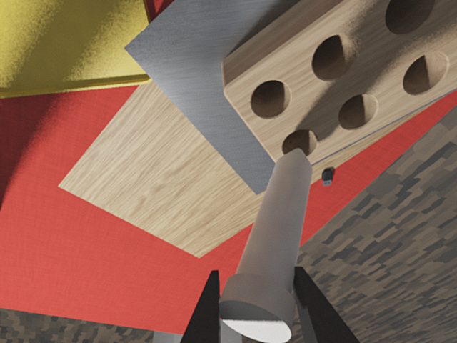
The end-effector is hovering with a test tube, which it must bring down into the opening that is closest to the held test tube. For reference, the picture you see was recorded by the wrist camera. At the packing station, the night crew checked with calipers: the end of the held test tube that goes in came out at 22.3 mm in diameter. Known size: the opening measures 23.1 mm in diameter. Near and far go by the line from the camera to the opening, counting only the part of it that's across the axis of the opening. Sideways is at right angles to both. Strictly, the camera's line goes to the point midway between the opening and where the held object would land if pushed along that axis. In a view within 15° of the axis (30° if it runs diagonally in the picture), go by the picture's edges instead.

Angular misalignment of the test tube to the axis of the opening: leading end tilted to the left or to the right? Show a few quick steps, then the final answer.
Leading end at (298, 151)
50 mm back along its center line: (284, 203)
If it were straight, that would be at (323, 206)
The difference has a component of 33.4 px to the left
At about 1.98 px/mm, that's 33.4 / 1.98 = 16.9 mm
Its tail end leans asin(16.9 / 50) = 20° that way, so its leading end points to the right
Answer: right

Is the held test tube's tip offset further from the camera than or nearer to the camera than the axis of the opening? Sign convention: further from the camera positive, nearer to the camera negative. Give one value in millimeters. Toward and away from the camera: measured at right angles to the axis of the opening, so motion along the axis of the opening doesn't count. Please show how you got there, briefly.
Leading end at (298, 151), opening at (300, 145)
Gap along the axis ≈ 2.9 mm
Pushed straight in, it lands at (297, 149)
Its miss has a component of 2.4 px further from the camera
Scale that way ≈ 1.2 px/mm
Offset = 2.4 / 1.2 = 2.0 mm
Answer: 2.0

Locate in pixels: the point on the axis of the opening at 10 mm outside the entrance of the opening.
(304, 154)

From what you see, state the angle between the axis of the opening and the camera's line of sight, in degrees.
37°

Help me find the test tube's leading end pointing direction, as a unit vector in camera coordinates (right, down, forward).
[0.34, -0.59, 0.74]

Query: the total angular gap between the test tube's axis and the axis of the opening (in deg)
23°
